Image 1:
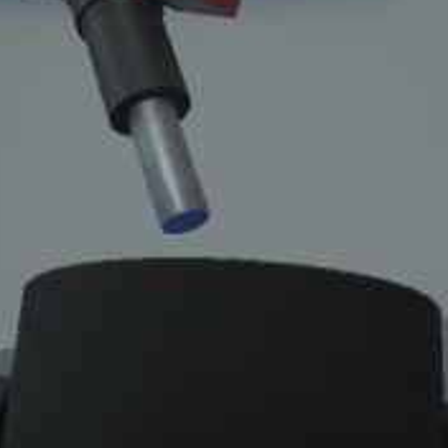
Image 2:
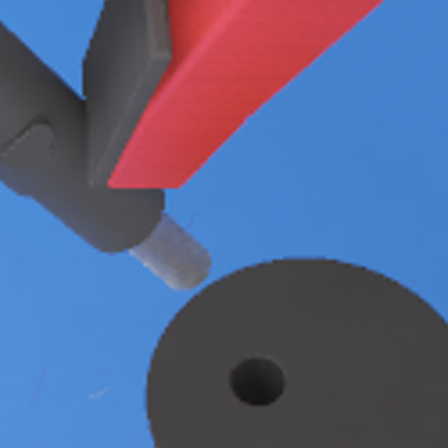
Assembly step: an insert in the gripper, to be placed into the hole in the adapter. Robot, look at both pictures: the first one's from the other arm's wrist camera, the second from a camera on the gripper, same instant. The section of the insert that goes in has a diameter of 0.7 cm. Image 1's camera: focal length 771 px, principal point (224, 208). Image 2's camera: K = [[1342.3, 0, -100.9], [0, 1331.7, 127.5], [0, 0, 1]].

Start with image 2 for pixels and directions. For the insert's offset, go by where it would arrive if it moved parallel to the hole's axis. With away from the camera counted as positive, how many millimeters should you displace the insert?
-10.8 mm

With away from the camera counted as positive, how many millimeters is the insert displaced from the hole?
10.8 mm

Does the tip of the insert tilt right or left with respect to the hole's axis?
Right

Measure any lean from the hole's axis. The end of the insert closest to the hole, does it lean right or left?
It leans right.

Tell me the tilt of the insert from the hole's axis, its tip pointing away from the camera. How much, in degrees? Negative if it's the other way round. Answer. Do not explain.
+1
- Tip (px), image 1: (185, 222)
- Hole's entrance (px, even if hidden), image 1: (190, 311)
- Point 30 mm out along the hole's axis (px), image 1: (207, 70)
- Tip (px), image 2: (188, 267)
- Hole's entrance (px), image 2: (258, 380)
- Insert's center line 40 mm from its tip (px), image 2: (26, 126)
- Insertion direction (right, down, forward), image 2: [0.27, 0.59, 0.76]
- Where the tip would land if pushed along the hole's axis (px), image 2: (198, 318)
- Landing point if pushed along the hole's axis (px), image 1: (178, 327)

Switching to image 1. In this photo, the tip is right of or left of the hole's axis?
Left

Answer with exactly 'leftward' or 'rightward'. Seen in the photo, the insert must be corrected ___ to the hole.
rightward
